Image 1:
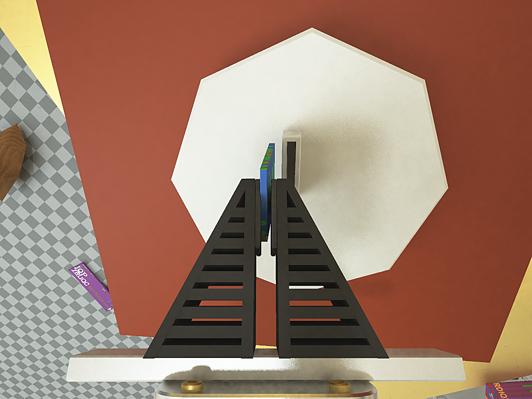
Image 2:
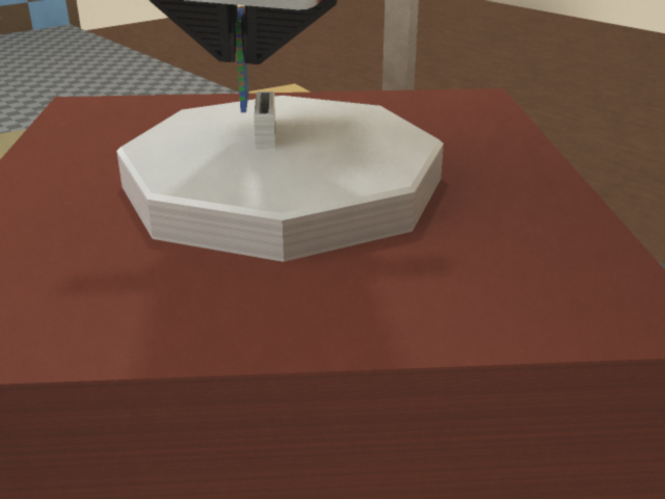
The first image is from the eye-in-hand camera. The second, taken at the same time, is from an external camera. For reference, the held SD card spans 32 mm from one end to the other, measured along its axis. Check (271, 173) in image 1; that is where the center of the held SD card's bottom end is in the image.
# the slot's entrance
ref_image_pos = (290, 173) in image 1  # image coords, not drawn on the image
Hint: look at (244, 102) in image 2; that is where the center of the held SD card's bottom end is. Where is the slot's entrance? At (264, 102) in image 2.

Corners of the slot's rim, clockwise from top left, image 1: (287, 141), (296, 141), (294, 203), (285, 203)
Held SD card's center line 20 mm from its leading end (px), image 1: (267, 192)
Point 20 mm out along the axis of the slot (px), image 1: (289, 193)
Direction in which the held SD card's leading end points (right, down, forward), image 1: [0.09, -0.40, 0.91]
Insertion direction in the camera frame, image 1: [0.09, -0.40, 0.91]
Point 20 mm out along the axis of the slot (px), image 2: (262, 49)
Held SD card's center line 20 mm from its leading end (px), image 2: (241, 48)
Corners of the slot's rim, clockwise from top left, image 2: (260, 92), (269, 92), (268, 113), (259, 113)
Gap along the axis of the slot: 0.1 mm
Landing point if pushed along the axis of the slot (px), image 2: (244, 103)
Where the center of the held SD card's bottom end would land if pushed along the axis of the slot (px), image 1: (272, 173)

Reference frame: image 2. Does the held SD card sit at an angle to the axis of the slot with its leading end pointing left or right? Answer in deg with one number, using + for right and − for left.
0

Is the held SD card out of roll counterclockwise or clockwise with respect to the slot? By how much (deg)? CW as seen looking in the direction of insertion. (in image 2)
0°

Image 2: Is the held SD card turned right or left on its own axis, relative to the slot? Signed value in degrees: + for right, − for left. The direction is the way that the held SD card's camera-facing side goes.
0

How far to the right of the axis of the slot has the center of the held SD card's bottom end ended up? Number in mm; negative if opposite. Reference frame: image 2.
-7.3

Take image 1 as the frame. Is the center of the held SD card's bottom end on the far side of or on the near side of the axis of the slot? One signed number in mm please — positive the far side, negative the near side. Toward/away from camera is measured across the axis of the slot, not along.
+0.9

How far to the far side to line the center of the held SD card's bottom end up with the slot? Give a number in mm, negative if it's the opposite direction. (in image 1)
-0.9
